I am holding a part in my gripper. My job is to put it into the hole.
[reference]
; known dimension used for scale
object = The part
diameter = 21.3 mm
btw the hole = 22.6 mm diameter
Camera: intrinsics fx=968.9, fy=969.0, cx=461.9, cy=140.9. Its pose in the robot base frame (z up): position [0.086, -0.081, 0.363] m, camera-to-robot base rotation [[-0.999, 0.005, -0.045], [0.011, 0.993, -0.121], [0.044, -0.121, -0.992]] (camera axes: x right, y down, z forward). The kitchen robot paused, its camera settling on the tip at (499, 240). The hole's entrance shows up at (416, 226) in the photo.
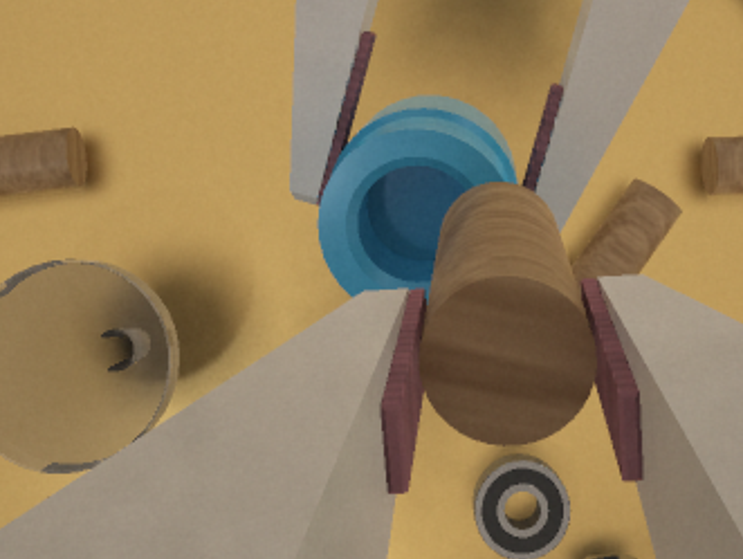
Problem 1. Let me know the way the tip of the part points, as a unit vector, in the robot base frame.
[-0.07, -0.27, -0.96]
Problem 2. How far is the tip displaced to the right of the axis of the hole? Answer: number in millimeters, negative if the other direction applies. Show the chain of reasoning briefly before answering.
Tip at (499, 240), hole at (416, 226)
Gap along the axis ≈ 7.1 mm
Pushed straight in, it lands at (498, 230)
Its miss has a component of 82.2 px to the right
Scale that way ≈ 5.37 px/mm
Offset = 82.2 / 5.37 = 15.3 mm
Answer: 15.3
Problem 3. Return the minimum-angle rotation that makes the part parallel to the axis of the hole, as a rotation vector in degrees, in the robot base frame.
[0, 0, 0]
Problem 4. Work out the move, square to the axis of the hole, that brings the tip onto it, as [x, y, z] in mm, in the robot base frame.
[15.3, -0.8, -0.9]
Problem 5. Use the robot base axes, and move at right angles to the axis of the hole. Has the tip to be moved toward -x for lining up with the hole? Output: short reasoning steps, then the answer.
Move to the right ≈ -15.3 mm, along [-1.00, 0.02, 0.07]
Move toward the bottom of the picture ≈ -0.6 mm, along [0.00, 0.96, -0.27]
x: -15.3 × -1.0 + -0.6 × 0.0 = 15.3 mm
Answer: No
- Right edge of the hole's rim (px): (476, 227)
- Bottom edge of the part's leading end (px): (498, 297)
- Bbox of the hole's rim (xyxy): [356, 167, 476, 285]
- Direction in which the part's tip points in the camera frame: [0.02, -0.15, 0.99]
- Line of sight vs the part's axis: 14 degrees
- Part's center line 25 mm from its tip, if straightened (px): (501, 280)
